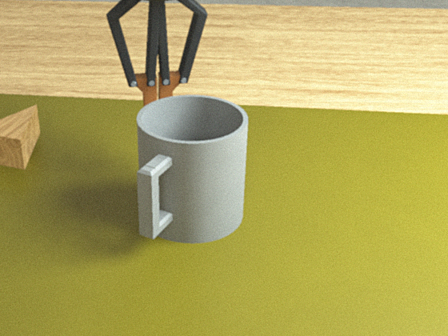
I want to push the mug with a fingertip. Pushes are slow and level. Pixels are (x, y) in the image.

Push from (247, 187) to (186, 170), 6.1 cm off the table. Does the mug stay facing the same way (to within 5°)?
No

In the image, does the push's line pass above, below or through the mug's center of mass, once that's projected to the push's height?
Below it

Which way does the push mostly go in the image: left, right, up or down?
left
